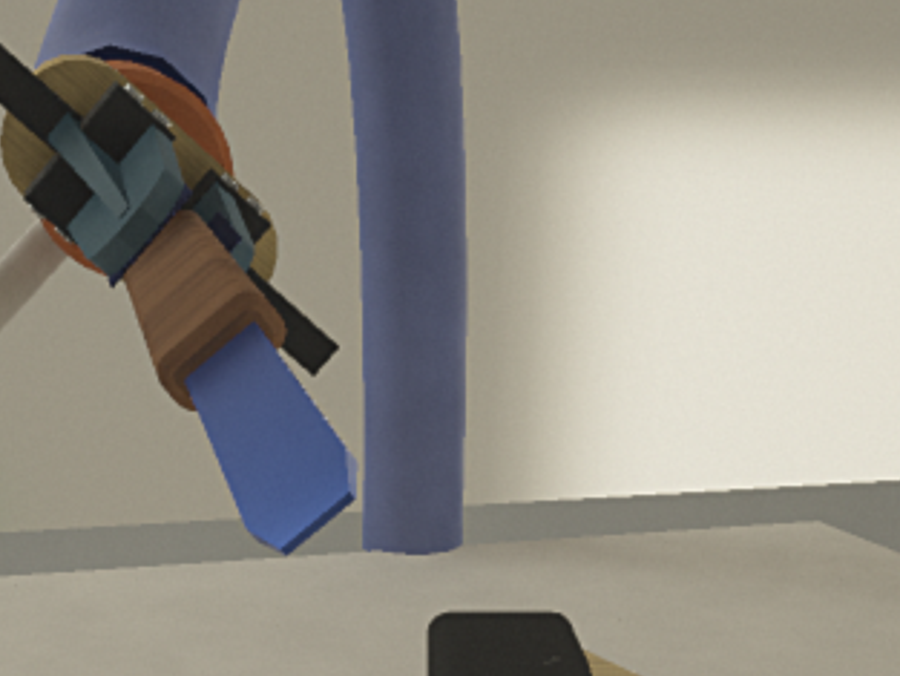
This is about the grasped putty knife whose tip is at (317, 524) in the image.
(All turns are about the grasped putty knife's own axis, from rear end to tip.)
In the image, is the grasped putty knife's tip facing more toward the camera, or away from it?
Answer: toward
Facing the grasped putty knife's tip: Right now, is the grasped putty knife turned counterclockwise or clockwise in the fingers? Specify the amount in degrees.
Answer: 9° clockwise
